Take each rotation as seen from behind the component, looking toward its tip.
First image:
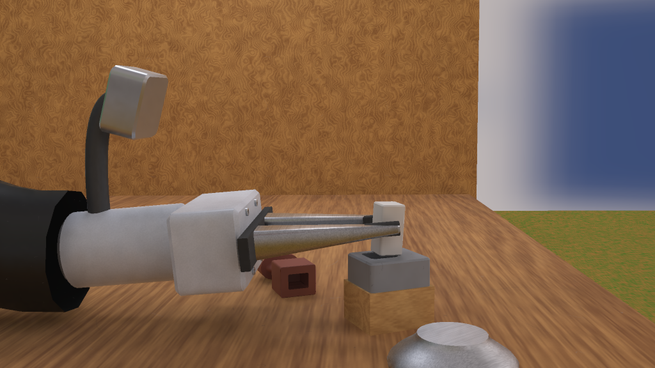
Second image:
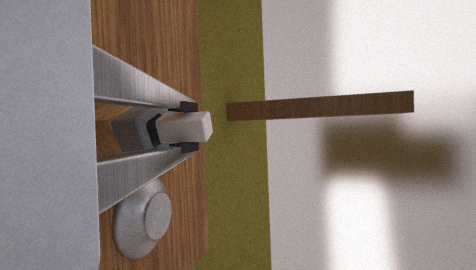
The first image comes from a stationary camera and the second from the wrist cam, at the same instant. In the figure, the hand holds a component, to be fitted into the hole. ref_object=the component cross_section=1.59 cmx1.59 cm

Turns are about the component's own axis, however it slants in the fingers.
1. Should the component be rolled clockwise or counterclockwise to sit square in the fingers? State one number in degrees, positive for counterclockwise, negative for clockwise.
-23
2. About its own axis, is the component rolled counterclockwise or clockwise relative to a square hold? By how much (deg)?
Counterclockwise, 23 degrees
